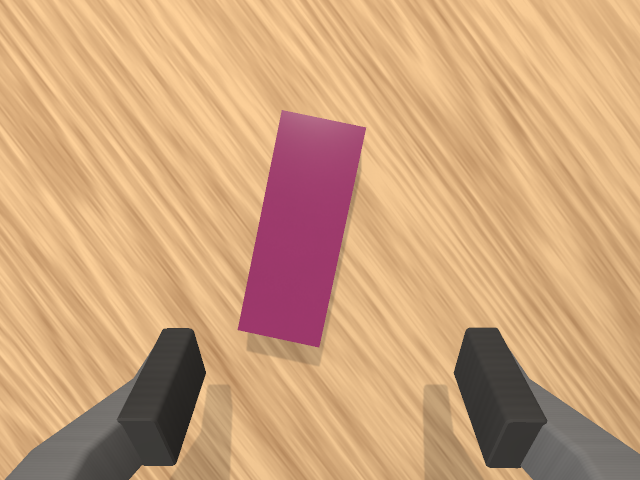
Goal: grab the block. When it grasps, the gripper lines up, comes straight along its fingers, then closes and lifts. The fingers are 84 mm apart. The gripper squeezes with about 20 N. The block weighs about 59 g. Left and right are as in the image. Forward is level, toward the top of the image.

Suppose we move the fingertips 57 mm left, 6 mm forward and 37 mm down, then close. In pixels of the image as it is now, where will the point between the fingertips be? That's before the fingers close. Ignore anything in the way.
(196, 306)

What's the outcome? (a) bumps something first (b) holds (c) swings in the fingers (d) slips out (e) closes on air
a

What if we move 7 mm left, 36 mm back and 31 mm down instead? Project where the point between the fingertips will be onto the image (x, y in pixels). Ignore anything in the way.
(311, 410)

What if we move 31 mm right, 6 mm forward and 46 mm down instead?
(397, 302)

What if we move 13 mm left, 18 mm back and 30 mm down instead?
(296, 367)

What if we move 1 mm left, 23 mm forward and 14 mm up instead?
(325, 288)
